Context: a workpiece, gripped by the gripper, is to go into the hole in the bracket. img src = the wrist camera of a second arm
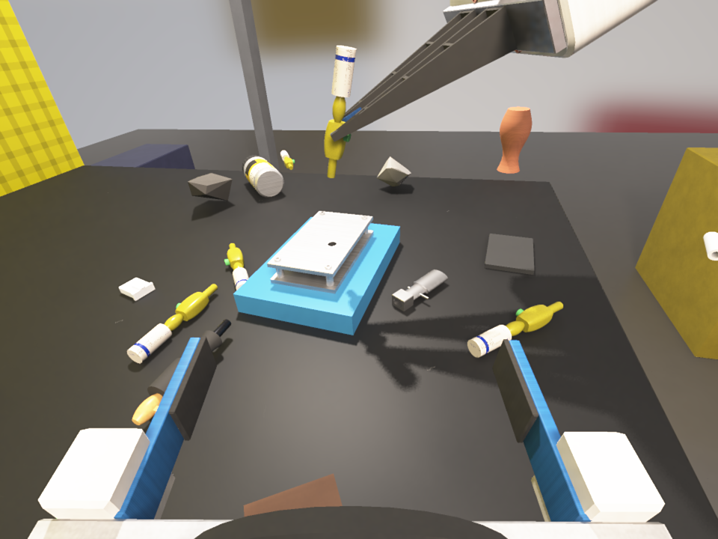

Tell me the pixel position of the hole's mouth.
(332, 243)
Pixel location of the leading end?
(331, 176)
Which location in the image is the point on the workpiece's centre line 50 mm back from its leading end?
(340, 95)
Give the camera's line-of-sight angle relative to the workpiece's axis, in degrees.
69°
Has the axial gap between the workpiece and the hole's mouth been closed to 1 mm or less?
no
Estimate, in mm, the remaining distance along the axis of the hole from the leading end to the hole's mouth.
50 mm
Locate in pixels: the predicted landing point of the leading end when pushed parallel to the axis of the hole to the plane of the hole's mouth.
(337, 243)
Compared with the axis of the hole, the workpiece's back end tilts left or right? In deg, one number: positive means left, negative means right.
-12
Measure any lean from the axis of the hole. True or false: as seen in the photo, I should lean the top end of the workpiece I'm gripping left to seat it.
True
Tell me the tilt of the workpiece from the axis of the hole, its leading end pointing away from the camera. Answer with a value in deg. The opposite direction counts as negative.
3
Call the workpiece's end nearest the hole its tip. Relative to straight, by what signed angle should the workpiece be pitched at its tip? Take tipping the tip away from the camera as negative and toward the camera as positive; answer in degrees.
+3°
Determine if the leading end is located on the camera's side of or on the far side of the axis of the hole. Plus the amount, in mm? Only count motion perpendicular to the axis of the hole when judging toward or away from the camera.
far side, 1 mm
